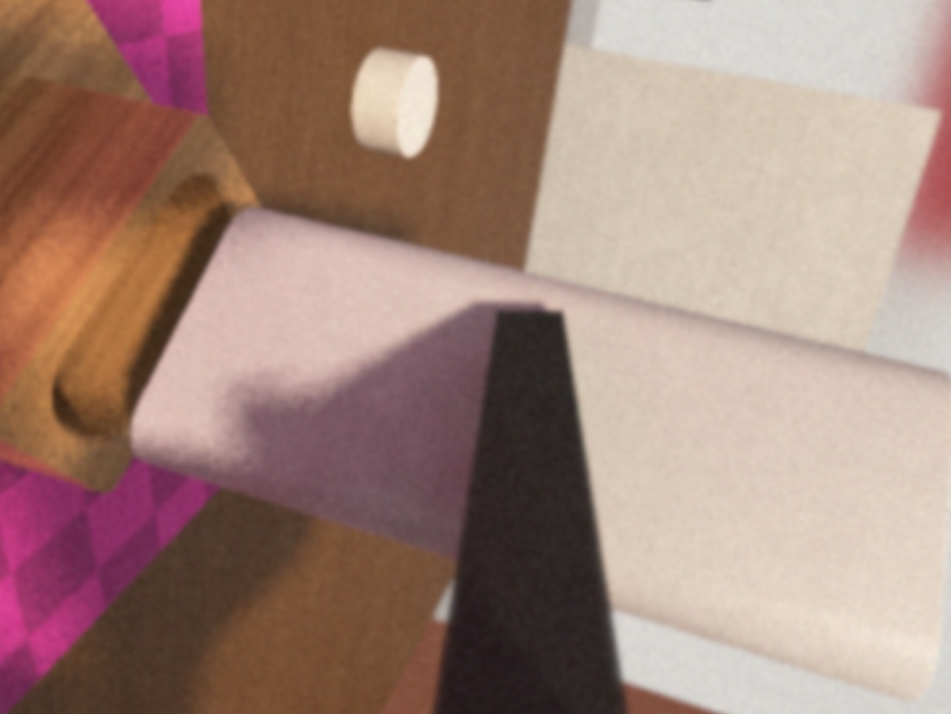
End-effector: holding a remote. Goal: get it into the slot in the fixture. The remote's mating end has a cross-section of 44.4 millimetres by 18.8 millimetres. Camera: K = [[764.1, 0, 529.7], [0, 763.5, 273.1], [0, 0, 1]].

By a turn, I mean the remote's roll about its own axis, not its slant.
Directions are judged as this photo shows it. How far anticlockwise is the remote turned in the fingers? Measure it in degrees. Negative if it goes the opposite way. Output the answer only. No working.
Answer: +14
